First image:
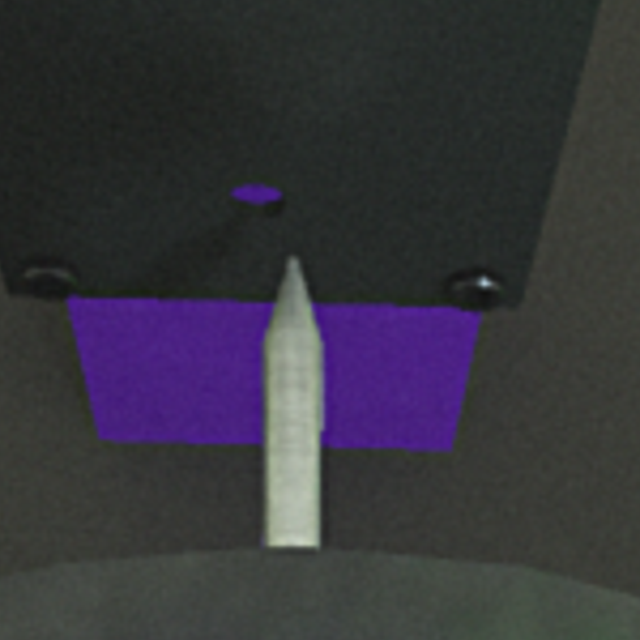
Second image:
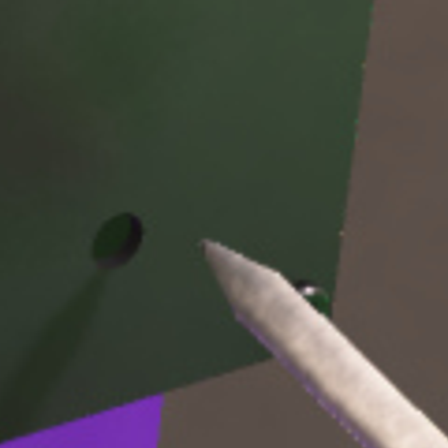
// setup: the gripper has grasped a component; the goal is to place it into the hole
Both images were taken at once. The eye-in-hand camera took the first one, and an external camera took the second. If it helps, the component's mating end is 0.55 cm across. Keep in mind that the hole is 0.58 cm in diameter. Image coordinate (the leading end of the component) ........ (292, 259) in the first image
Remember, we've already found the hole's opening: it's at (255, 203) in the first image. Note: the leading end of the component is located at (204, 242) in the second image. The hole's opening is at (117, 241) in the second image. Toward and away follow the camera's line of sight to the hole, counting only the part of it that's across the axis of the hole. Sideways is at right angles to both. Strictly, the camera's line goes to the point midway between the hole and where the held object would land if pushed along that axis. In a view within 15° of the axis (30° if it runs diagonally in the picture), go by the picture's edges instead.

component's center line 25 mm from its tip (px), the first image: (291, 519)
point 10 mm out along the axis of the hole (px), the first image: (251, 294)
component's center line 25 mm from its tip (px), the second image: (374, 412)
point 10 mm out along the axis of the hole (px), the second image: (181, 290)
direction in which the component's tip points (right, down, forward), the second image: [-0.61, -0.56, 0.56]
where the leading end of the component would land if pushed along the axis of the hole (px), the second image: (153, 206)
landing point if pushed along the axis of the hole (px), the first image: (295, 187)
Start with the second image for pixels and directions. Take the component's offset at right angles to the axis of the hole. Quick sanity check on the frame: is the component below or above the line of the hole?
Above
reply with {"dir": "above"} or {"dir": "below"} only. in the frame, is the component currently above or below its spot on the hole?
{"dir": "above"}
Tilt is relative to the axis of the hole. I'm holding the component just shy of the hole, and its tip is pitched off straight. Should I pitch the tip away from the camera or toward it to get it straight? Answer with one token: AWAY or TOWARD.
AWAY
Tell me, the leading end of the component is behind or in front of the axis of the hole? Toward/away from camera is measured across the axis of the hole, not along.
behind
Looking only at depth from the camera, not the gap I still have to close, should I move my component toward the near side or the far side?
Toward the near side.
